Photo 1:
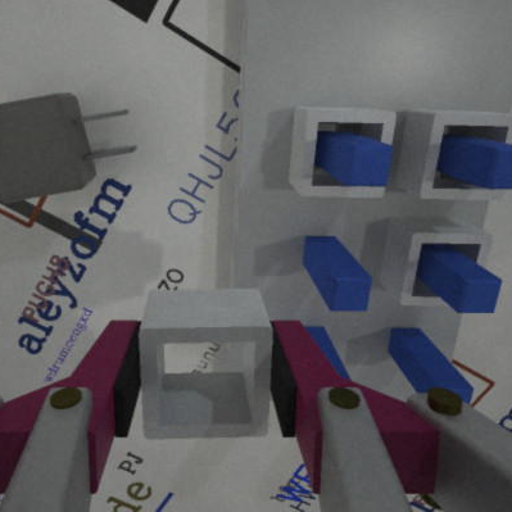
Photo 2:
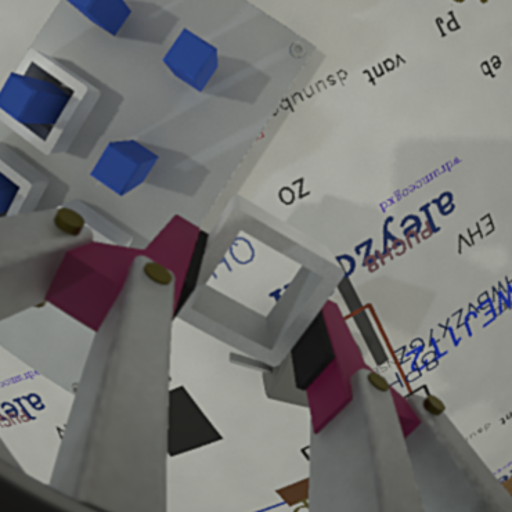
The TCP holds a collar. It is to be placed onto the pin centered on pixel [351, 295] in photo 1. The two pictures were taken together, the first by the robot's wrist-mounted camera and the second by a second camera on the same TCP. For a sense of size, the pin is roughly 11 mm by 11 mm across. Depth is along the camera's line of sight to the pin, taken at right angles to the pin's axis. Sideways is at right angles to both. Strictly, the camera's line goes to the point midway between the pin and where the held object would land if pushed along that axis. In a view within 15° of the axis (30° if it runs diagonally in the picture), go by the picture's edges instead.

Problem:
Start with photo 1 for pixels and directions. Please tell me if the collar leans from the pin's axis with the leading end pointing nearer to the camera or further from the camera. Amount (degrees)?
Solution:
Further, 2°

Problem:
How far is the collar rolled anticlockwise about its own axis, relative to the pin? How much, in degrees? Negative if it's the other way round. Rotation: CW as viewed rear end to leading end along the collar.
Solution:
+1

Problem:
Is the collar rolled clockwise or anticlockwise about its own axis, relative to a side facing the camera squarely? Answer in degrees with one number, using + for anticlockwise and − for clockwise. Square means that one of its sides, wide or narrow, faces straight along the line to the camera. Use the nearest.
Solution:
-2

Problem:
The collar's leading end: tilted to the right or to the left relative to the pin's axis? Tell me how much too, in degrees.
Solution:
Left, 2°

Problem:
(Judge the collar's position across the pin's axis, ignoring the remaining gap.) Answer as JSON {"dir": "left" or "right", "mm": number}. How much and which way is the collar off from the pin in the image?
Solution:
{"dir": "left", "mm": 40.8}

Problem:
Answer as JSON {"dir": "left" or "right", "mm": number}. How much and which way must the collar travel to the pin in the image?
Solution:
{"dir": "right", "mm": 40.8}
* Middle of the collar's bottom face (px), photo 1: (203, 338)
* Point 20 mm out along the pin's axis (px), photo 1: (382, 337)
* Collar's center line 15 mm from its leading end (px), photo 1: (205, 379)
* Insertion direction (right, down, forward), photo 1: [-0.01, -0.28, 0.96]
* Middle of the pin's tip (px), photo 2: (114, 169)
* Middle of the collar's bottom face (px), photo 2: (253, 267)
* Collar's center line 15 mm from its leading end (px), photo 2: (256, 291)
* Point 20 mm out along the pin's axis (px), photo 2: (93, 177)
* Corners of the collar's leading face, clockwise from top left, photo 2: (235, 192), (329, 248), (270, 333), (177, 282)
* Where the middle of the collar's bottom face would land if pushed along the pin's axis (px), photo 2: (248, 246)
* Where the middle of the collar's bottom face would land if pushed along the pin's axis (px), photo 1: (203, 300)
